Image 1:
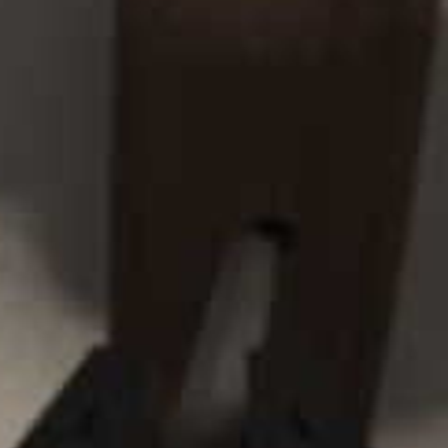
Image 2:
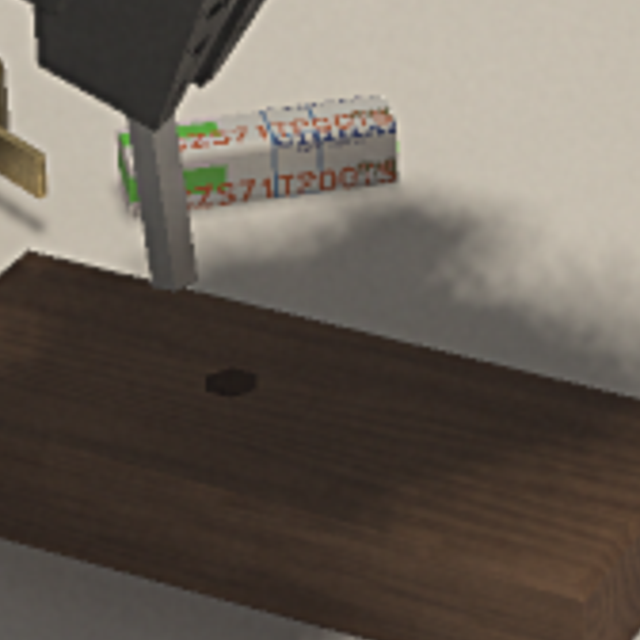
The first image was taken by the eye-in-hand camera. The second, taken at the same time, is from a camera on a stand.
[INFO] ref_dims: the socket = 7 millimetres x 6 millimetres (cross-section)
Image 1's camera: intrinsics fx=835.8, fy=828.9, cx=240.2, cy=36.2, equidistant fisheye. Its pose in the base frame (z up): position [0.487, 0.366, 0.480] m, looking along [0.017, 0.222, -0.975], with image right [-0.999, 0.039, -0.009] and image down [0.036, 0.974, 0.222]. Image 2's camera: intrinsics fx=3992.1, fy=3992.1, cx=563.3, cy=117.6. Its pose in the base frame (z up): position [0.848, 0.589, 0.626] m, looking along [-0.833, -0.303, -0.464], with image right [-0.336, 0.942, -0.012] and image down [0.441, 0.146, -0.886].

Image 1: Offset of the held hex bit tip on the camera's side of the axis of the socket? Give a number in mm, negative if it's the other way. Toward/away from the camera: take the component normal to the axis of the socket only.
5

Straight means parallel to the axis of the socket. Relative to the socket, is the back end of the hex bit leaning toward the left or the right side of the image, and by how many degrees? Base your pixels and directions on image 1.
Toward the left side, 6.1 degrees

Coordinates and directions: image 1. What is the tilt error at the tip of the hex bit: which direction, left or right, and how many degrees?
Right, 6.1°

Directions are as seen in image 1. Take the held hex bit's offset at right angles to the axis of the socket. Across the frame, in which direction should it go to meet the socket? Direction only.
right

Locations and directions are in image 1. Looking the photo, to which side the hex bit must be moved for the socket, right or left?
Right
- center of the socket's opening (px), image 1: (272, 238)
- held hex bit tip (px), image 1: (252, 254)
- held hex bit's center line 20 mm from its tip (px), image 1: (229, 352)
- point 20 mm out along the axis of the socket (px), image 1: (277, 319)
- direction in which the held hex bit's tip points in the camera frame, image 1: [0.12, -0.21, 0.97]
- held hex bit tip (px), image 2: (174, 278)
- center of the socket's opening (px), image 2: (231, 382)
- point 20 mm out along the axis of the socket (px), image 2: (222, 233)
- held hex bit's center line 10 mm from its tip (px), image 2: (164, 207)
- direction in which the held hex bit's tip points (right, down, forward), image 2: [0.06, 0.84, 0.54]
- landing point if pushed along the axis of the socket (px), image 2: (181, 385)
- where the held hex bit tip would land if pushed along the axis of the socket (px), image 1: (252, 202)

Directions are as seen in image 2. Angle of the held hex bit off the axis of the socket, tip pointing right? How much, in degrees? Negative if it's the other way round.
3.6

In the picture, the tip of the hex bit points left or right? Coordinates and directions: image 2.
right
